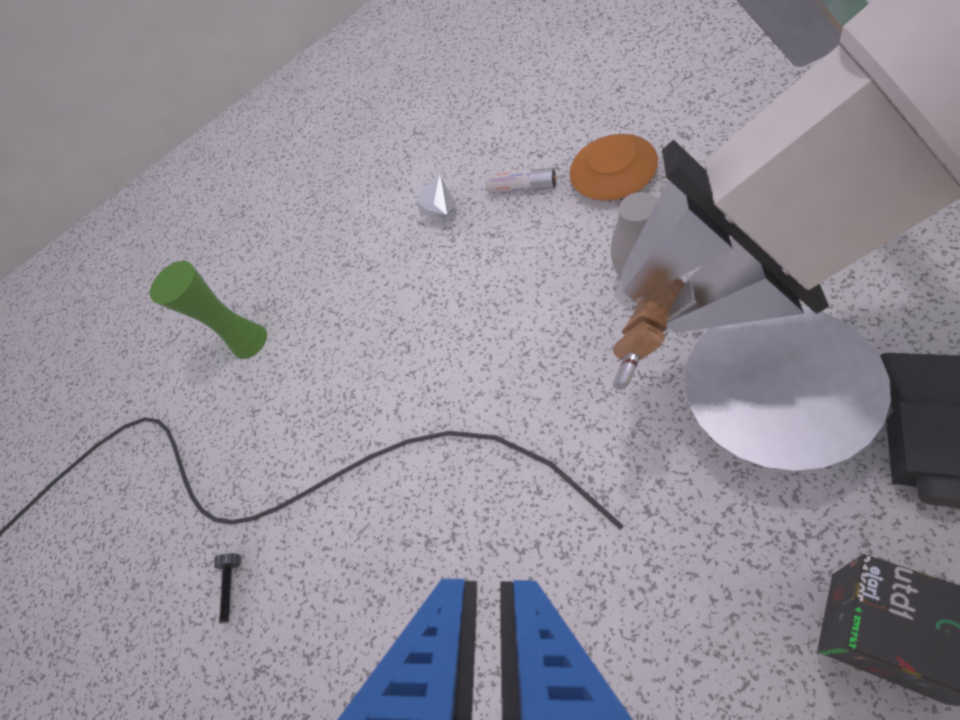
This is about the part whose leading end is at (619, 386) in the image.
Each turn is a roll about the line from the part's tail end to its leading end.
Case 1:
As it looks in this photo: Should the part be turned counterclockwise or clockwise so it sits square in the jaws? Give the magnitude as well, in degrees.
clockwise, 20°
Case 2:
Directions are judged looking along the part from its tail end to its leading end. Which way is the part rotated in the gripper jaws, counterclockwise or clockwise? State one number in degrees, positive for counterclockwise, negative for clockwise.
-20
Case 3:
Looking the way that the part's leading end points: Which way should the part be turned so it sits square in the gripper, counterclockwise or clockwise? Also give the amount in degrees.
counterclockwise, 20°
